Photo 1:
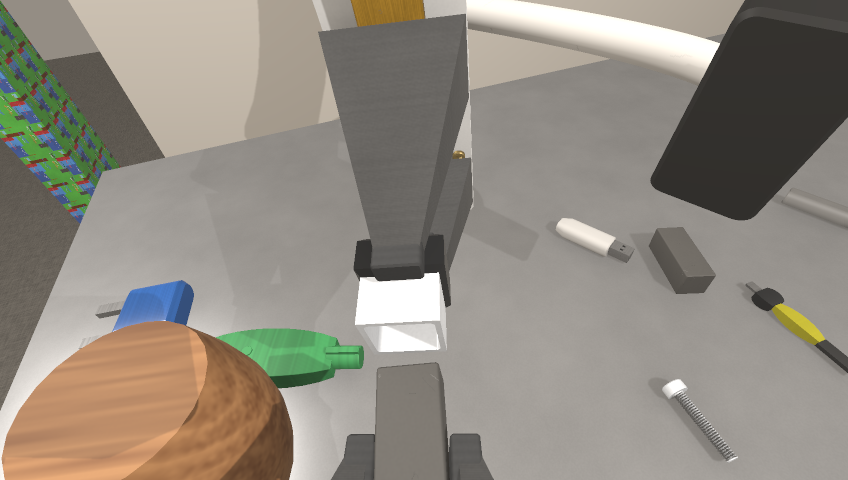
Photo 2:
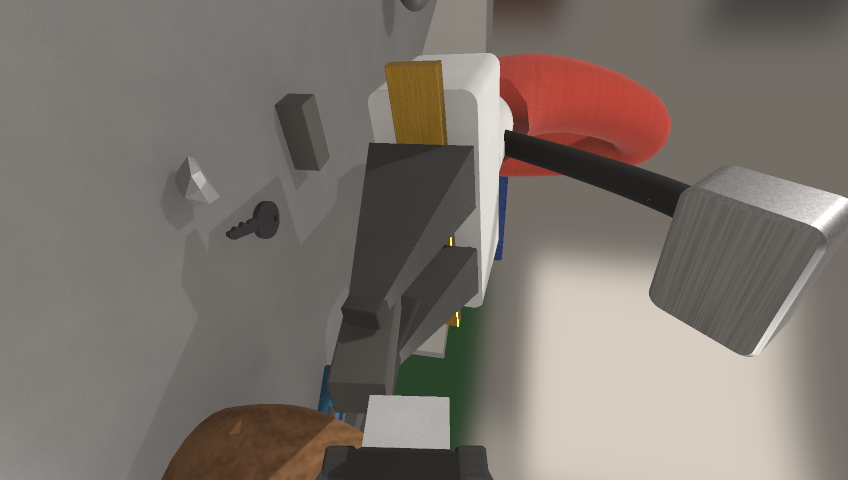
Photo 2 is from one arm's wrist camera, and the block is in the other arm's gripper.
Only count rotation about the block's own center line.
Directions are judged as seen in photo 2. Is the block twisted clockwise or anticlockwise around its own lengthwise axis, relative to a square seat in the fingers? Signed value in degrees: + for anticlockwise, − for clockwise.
-6
